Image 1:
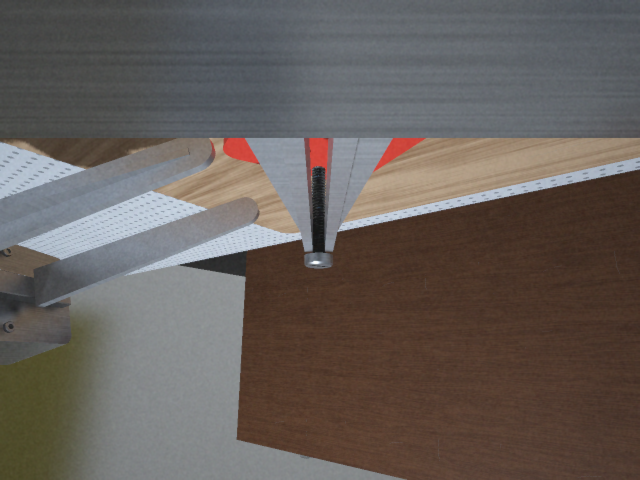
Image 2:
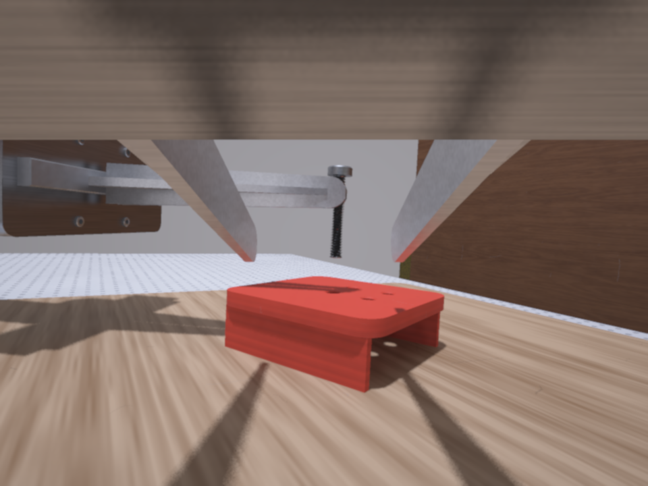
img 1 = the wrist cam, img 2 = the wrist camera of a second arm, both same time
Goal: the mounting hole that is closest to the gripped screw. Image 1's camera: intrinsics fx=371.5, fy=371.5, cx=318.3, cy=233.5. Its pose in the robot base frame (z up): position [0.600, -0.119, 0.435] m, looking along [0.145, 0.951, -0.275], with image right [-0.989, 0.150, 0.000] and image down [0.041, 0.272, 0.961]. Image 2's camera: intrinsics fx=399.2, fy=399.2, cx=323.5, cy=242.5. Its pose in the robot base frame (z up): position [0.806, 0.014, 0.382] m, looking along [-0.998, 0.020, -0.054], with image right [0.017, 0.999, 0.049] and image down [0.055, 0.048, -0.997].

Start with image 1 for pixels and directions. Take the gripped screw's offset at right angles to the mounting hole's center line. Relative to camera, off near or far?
Far
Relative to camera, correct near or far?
Near
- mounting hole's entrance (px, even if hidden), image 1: (323, 132)
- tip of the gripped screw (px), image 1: (318, 168)
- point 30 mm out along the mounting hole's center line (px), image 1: (323, 197)
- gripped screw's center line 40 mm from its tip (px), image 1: (318, 261)
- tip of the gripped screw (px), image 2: (335, 257)
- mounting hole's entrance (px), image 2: (332, 292)
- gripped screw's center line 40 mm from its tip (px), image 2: (340, 170)
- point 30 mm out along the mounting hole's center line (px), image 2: (335, 228)
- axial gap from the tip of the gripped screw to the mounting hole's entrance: 16.6 mm
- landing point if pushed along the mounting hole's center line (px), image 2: (333, 293)
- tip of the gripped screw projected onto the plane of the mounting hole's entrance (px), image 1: (318, 133)
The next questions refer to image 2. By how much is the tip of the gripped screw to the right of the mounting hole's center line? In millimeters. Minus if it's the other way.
0.6
